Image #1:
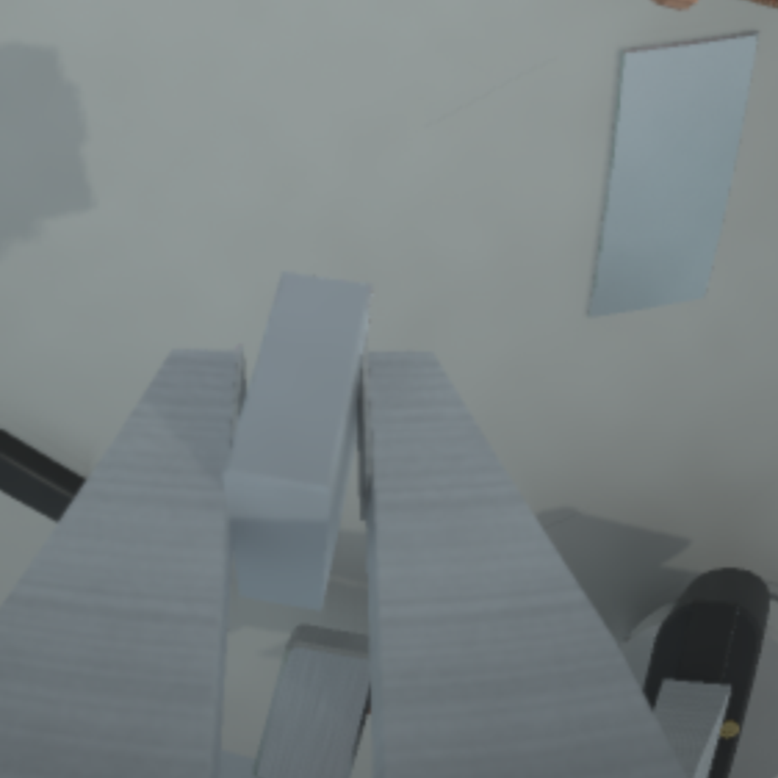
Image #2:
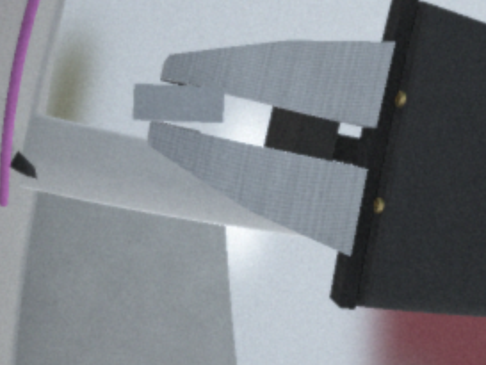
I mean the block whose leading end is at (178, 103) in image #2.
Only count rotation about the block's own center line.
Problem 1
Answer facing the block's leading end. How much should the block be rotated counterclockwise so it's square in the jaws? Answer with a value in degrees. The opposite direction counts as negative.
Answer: -11
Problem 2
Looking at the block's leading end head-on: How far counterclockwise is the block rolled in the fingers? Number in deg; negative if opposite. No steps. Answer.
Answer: 11
